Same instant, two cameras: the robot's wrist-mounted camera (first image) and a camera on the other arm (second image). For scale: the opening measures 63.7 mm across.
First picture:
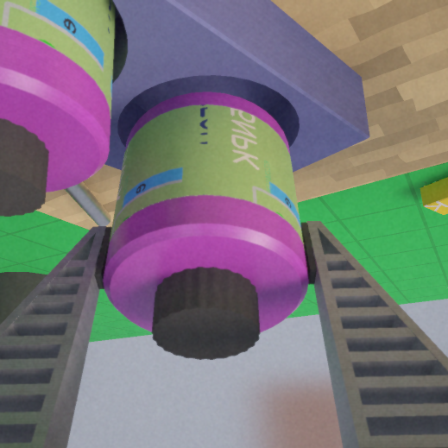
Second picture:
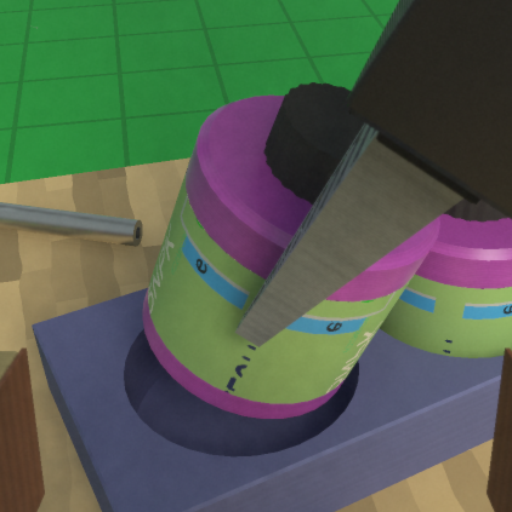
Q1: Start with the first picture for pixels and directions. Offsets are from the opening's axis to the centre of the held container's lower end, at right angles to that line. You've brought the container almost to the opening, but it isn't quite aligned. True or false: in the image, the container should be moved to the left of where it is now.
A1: False
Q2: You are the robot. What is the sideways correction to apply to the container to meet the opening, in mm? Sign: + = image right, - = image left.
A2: +1 mm
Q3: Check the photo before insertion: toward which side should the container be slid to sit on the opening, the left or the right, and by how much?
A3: The right, 1 mm
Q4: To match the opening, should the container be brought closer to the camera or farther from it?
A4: Farther
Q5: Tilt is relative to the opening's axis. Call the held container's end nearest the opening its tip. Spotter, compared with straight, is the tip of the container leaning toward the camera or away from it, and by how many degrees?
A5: Away from the camera, 20°
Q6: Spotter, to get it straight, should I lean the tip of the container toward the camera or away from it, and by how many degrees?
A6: Toward the camera, 20°
